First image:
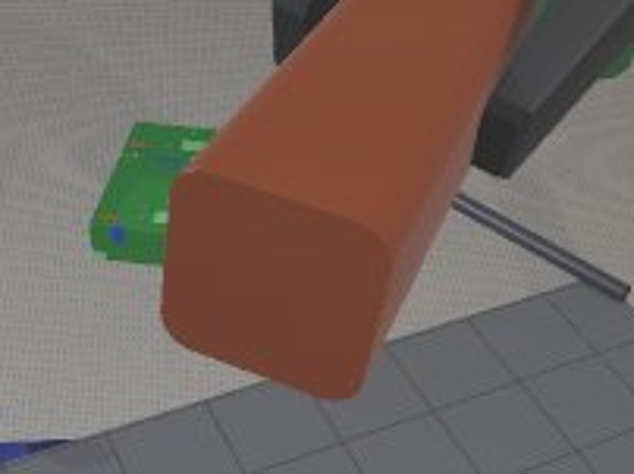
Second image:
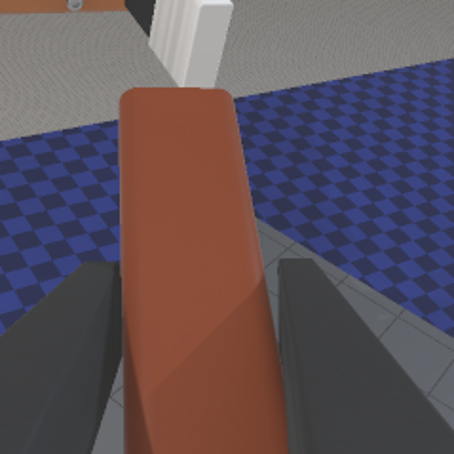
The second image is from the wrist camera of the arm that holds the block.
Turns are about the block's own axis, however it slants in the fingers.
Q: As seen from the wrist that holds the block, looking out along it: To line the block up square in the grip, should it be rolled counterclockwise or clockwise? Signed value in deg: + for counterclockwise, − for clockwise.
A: +7

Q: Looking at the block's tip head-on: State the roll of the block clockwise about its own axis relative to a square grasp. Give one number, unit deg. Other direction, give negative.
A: -7
